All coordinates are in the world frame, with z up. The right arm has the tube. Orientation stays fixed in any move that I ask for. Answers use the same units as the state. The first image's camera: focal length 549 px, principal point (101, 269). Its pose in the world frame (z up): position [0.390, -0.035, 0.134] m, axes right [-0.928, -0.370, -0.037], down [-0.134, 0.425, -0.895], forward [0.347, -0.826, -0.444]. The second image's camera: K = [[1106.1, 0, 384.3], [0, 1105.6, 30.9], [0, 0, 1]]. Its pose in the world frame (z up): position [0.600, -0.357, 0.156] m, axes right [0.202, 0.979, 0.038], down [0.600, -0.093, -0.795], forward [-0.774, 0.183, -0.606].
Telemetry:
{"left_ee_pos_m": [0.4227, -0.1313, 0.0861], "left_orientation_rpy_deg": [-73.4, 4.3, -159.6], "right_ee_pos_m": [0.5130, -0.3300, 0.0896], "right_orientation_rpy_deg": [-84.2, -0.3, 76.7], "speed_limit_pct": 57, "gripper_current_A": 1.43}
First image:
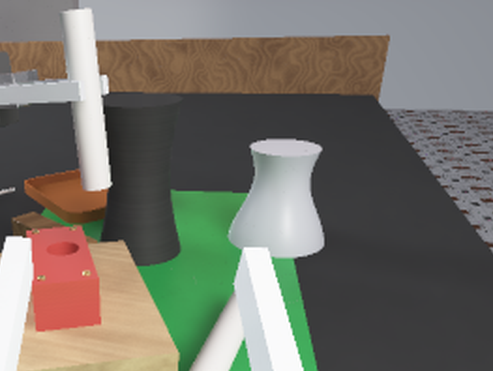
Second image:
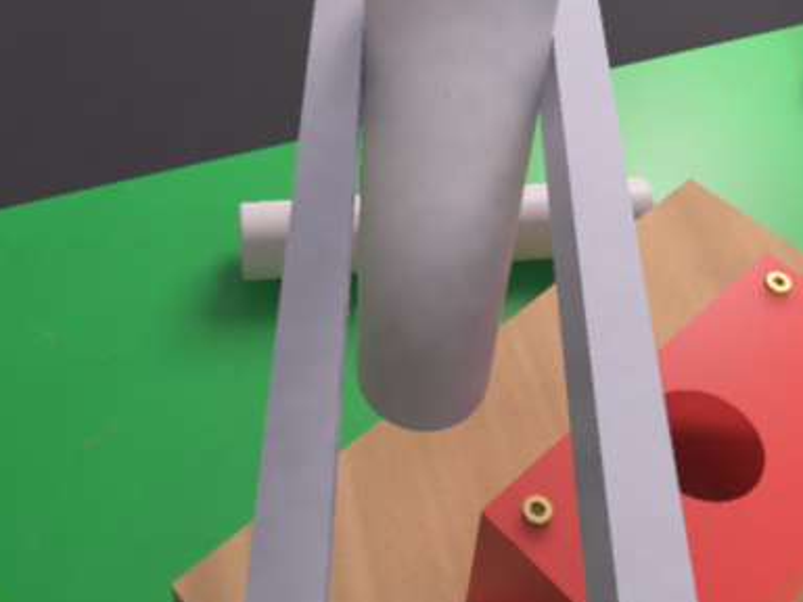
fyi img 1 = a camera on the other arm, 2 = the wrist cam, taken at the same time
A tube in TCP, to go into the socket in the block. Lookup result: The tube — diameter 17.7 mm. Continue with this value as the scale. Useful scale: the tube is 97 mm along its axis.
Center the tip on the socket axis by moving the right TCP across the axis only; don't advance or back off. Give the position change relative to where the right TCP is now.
[0.0041, 0.0430, 0.0000]

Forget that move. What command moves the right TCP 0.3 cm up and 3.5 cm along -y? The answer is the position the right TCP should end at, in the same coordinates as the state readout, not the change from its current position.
[0.5130, -0.3650, 0.0926]

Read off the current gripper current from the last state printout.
1.43 A
